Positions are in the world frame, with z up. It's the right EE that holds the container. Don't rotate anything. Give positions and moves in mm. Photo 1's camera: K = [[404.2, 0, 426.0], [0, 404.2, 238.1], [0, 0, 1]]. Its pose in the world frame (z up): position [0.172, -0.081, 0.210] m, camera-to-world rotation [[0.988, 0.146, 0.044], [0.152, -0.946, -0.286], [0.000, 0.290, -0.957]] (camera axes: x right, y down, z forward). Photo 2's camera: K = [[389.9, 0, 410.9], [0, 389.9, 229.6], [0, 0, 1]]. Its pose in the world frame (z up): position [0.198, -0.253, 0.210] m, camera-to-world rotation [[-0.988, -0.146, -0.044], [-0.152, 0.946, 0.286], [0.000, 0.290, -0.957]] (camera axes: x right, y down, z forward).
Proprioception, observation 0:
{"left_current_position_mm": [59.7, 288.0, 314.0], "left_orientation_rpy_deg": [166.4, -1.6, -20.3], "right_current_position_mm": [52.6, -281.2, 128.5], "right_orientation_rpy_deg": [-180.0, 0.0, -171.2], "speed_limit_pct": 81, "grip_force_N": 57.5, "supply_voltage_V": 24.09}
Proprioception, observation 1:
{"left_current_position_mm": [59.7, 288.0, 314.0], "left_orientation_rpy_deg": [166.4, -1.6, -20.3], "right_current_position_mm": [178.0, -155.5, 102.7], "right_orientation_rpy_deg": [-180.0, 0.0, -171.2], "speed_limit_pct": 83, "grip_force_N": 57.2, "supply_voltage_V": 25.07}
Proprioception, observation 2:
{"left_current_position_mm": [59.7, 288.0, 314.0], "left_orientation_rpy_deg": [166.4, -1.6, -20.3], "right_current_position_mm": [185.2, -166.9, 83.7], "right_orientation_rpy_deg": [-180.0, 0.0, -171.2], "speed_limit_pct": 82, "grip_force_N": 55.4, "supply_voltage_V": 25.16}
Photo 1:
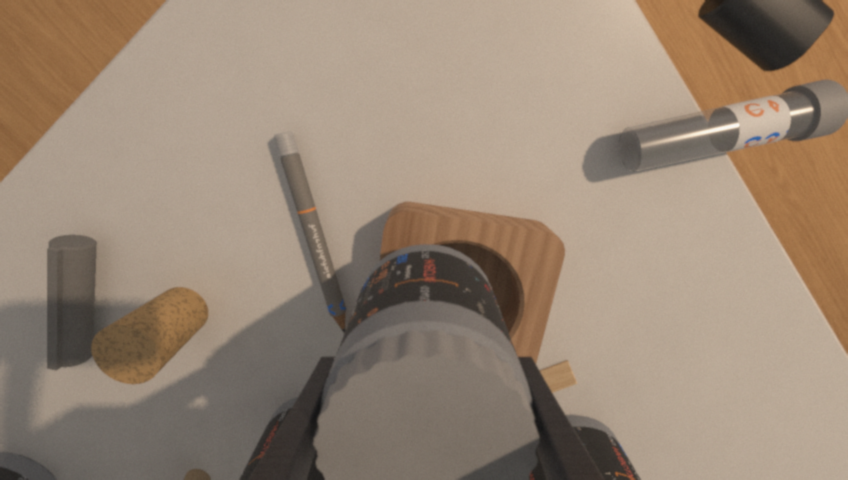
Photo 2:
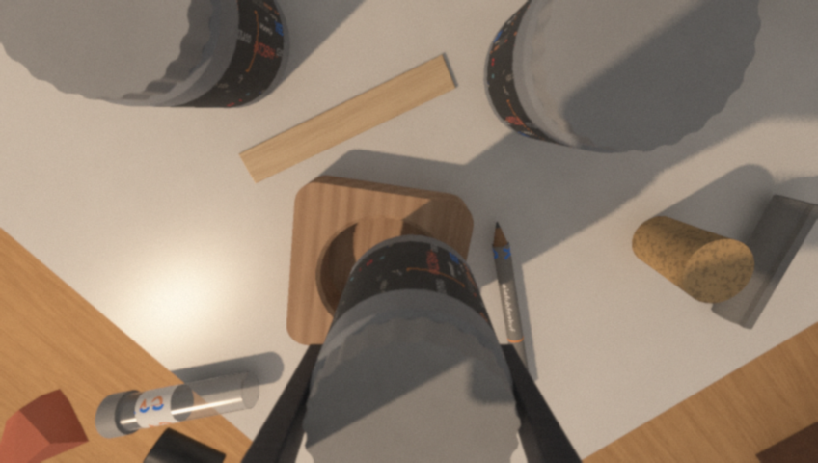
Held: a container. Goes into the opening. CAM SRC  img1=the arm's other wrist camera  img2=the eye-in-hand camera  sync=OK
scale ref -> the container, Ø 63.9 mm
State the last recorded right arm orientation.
[-180.0, 0.0, -171.2]
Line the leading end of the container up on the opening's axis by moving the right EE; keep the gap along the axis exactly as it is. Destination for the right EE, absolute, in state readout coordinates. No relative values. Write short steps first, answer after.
Now at [185.2, -166.9, 83.7]
Move by [15.0, -1.8, 0.0]
x: 185.2 + 15.0 = 200.2
y: -166.9 - 1.8 = -168.7
z: 83.7 + 0.0 = 83.7
Answer: [200.2, -168.7, 83.7]
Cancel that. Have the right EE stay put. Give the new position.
[185.2, -166.9, 83.7]
